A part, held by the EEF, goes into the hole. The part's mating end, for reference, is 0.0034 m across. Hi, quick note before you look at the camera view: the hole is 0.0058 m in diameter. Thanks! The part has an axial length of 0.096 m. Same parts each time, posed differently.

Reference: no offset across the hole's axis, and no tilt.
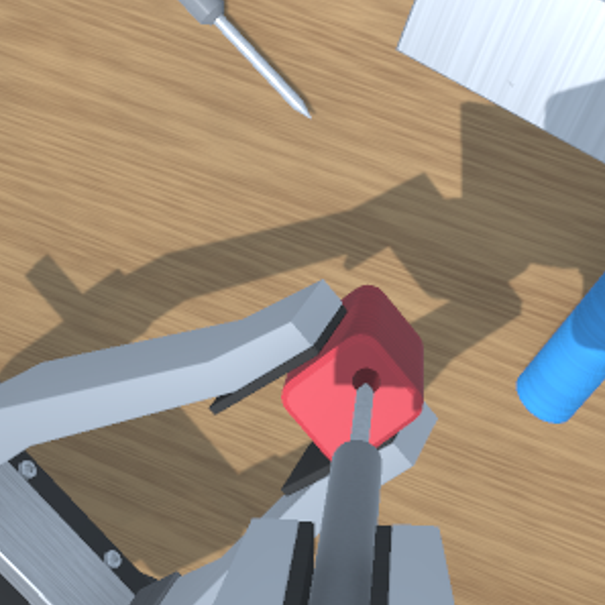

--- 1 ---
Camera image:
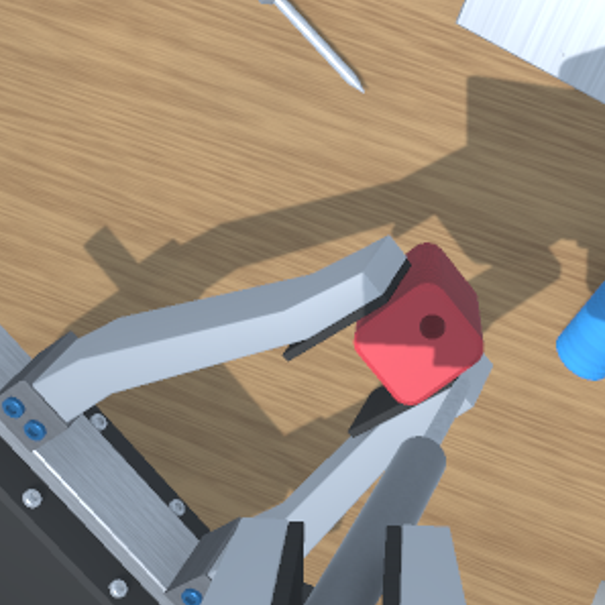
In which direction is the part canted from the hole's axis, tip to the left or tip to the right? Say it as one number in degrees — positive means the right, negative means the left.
14
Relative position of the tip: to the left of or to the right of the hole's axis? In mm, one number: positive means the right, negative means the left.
6.7
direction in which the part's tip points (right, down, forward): [0.24, -0.35, 0.91]

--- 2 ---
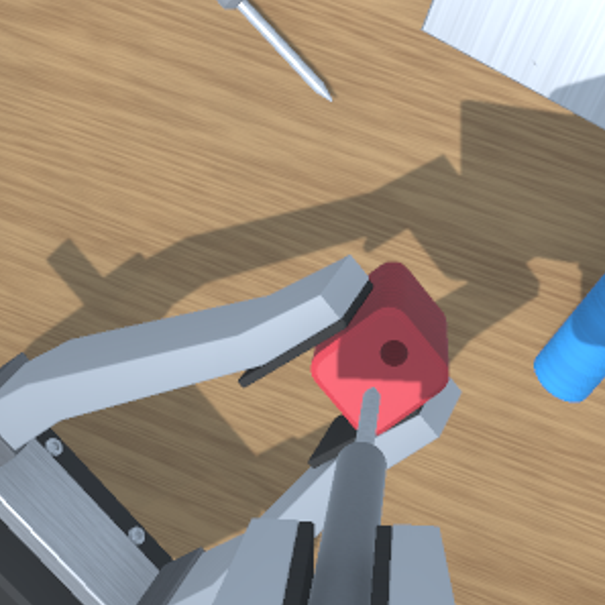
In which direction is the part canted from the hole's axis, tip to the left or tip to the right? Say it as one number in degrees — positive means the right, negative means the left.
1
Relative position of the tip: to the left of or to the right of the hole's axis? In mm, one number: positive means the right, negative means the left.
-3.6
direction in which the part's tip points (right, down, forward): [0.02, -0.32, 0.95]

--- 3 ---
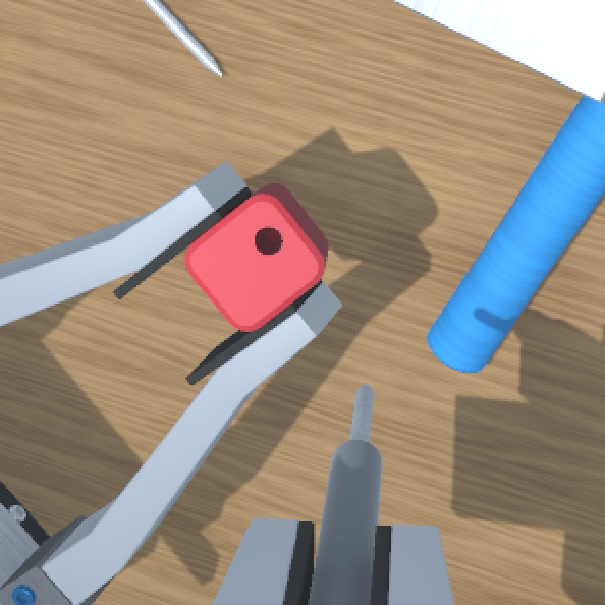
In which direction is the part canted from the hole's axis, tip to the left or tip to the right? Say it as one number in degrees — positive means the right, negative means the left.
3
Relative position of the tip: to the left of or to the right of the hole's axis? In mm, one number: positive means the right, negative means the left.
19.6
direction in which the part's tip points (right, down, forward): [0.00, -0.32, 0.95]

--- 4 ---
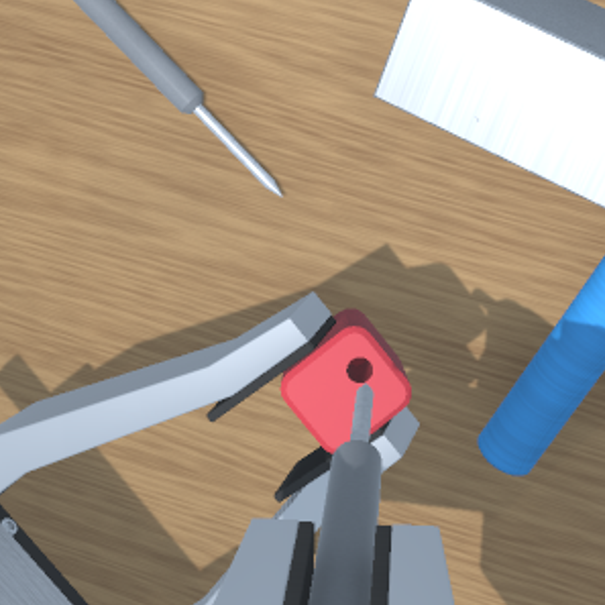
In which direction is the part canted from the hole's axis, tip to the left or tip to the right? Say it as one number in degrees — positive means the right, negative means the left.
4
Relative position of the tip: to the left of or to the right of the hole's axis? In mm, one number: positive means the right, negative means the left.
0.5
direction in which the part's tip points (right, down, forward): [0.00, -0.32, 0.95]

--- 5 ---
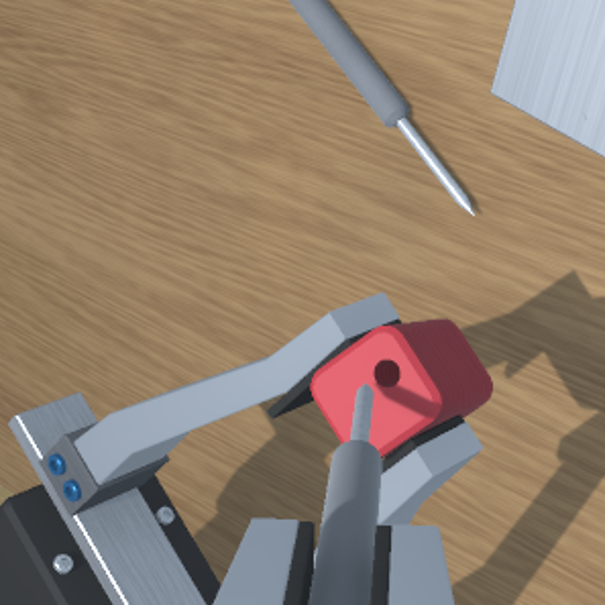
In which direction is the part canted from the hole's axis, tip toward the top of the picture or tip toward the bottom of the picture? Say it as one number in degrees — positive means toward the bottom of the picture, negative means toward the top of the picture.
-20
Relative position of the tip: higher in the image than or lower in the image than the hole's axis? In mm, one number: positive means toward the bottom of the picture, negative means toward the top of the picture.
1.3
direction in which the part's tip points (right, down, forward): [0.00, -0.32, 0.95]
